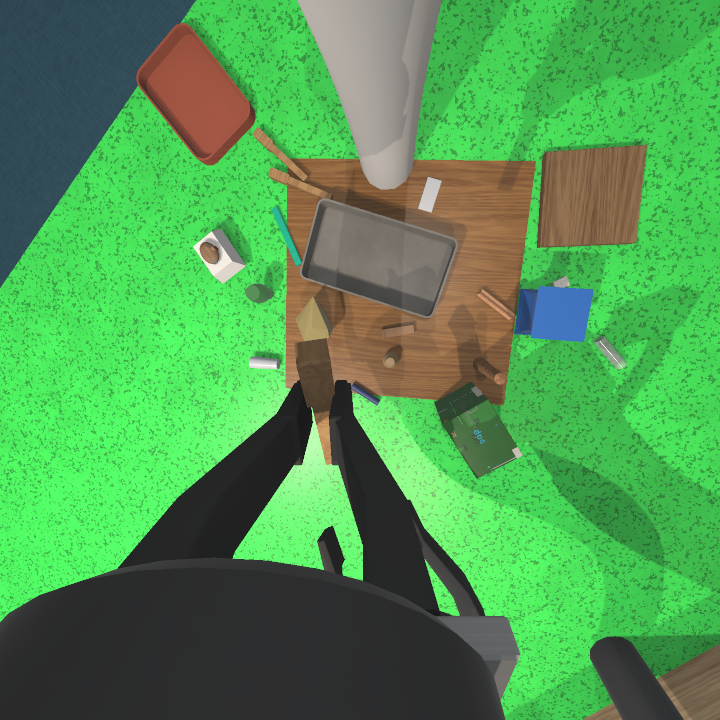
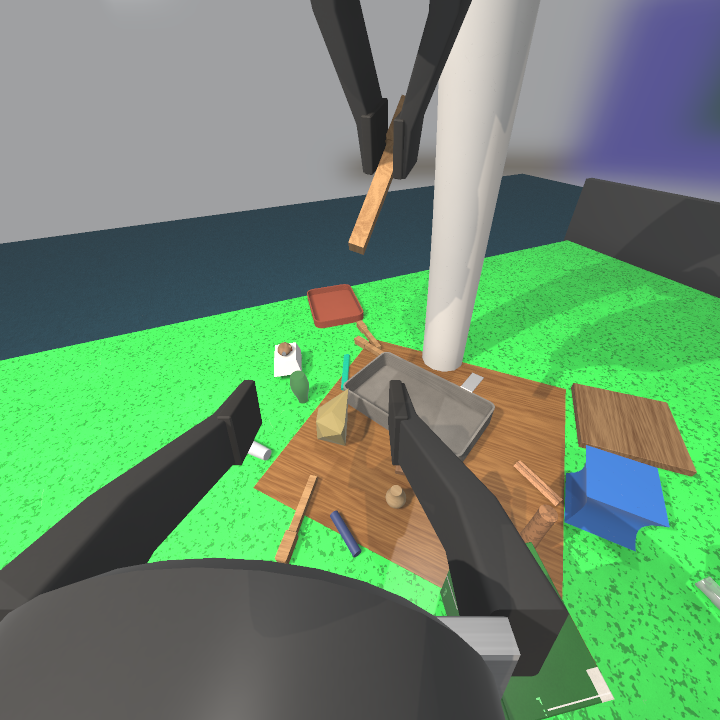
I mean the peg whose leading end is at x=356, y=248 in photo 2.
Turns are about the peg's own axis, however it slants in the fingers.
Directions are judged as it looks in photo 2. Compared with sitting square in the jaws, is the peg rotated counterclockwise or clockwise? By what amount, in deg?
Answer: Clockwise, 13 deg
